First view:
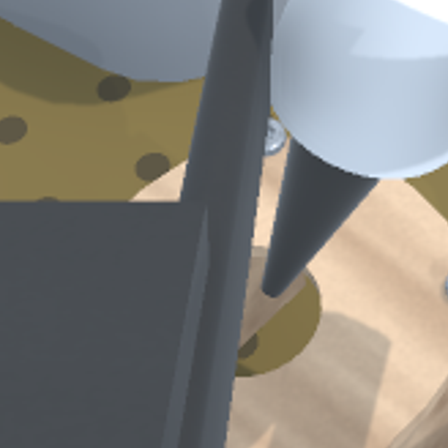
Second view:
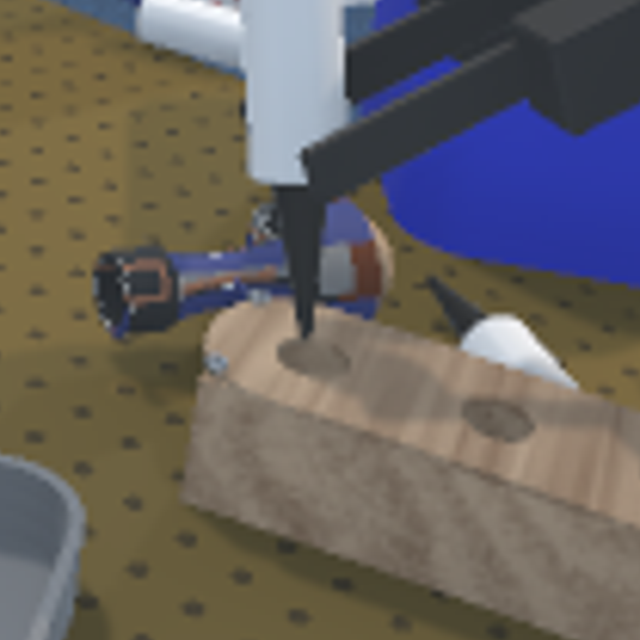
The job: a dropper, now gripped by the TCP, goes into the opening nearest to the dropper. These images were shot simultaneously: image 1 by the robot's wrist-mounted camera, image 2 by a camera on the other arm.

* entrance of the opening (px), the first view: [246, 309]
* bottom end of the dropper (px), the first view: [272, 287]
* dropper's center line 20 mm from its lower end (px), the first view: [329, 170]
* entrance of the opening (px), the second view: [314, 357]
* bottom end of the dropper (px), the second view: [305, 339]
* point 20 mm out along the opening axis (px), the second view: [332, 269]
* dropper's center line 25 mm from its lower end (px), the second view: [301, 212]
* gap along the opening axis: 2.5 mm
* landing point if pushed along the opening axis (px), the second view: [303, 350]
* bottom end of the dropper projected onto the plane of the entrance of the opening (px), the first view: [275, 300]

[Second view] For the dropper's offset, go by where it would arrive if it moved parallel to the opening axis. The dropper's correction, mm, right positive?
2.3 mm

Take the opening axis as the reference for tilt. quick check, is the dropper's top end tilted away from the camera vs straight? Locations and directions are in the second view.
yes

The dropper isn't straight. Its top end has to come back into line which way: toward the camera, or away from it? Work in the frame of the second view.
toward

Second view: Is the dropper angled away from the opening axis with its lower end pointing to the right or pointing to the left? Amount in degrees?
13° right

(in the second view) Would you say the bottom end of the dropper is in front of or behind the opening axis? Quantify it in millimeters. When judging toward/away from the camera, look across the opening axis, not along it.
1.9 mm behind

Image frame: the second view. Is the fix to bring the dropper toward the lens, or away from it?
Toward the lens, 1.9 mm.
